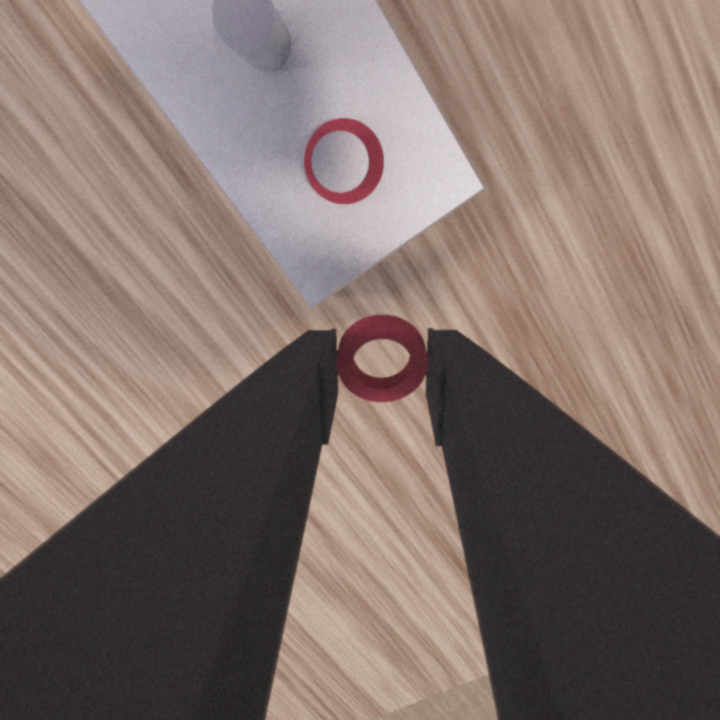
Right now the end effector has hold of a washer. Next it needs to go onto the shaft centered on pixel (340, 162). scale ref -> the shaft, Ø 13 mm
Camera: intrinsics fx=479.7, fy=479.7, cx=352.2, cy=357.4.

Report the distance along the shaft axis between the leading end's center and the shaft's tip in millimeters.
Hard to tell when looking along the axis: probably 8 to 20 mm. A side view would help.
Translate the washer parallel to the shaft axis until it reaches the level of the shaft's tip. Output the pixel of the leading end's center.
(380, 339)
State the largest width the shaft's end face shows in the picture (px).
61 px
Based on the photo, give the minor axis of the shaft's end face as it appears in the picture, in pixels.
56 px
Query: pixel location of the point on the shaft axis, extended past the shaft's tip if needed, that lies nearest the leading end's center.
(337, 161)
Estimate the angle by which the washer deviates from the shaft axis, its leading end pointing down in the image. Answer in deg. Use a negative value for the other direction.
-8
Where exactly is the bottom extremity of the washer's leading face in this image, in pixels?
(380, 390)
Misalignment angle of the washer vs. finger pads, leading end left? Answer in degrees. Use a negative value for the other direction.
1
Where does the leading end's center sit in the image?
(381, 353)
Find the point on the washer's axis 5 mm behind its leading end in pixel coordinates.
(381, 364)
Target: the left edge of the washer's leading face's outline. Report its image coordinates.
(337, 353)
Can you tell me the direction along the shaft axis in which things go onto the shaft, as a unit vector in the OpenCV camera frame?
[0.03, -0.37, 0.93]
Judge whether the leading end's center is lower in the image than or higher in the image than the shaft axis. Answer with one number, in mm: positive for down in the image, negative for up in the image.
42.7
